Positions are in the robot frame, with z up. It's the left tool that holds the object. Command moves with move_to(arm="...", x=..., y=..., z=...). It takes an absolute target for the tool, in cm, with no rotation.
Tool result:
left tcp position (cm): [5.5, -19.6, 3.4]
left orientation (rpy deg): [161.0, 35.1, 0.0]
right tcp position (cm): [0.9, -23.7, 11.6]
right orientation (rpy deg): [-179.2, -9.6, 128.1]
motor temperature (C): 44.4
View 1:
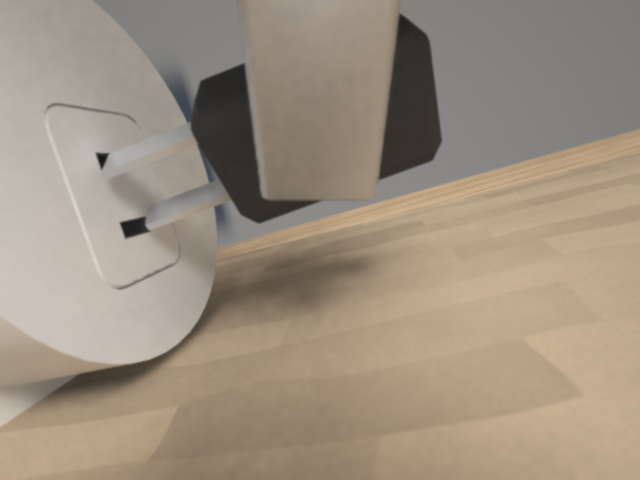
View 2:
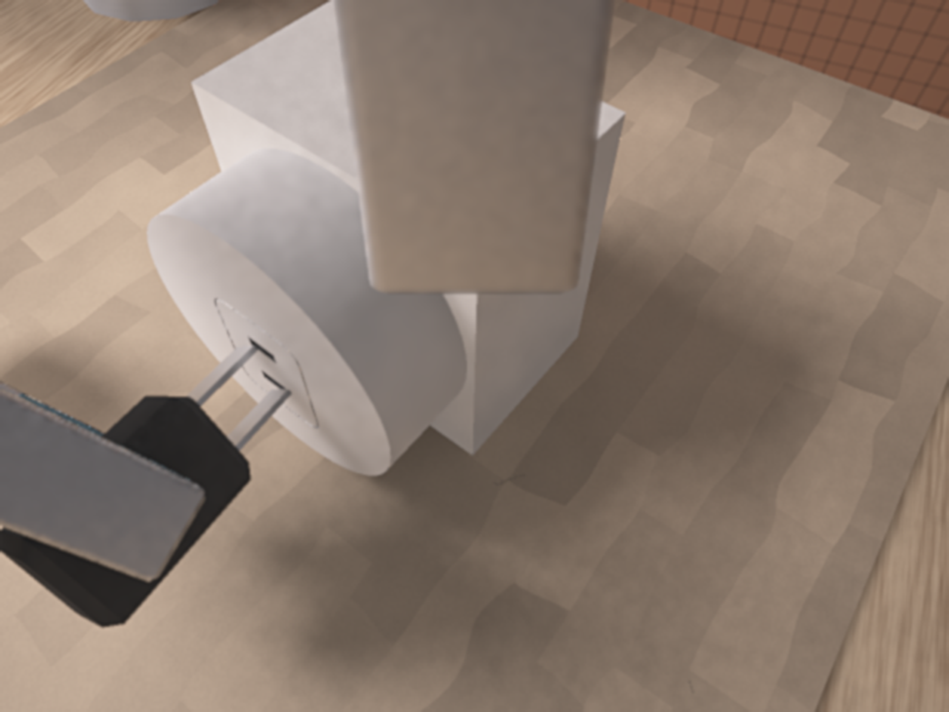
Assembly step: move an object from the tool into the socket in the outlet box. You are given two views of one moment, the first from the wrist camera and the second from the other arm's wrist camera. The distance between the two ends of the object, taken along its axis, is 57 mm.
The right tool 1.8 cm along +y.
move_to(arm="right", x=0.9, y=-21.9, z=11.6)

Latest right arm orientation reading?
[-179.2, -9.6, 128.1]
